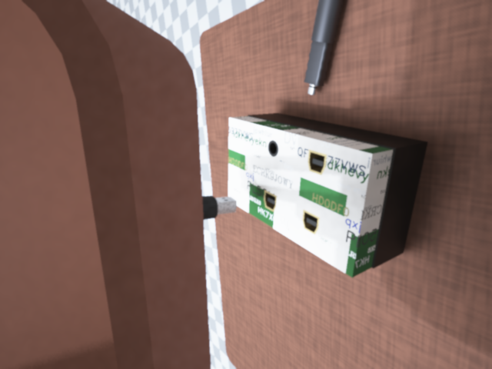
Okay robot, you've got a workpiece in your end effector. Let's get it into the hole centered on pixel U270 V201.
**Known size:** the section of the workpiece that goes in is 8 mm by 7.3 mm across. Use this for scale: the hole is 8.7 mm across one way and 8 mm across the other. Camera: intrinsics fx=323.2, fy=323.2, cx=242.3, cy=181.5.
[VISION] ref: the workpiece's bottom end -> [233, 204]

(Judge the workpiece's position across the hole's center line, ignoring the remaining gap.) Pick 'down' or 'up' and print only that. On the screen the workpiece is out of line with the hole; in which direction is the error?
up
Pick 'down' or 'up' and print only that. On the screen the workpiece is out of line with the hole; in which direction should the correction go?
down
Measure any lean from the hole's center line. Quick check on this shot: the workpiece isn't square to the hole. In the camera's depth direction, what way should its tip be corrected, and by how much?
Away from the camera, 6°
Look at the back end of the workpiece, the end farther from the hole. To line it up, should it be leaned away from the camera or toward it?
Toward it
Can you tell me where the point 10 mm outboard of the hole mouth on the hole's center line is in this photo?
[255, 205]
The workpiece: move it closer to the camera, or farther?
Closer
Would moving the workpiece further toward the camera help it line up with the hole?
Yes
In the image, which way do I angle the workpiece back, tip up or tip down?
Tip up
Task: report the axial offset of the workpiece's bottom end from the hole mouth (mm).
15.0 mm
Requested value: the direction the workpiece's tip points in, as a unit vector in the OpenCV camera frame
[0.90, -0.07, 0.44]
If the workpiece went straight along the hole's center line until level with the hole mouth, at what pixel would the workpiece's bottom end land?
[255, 199]
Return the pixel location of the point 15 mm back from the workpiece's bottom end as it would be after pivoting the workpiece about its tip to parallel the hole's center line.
[210, 210]
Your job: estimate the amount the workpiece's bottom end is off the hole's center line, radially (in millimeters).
14.2 mm
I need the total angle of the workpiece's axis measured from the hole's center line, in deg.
9°
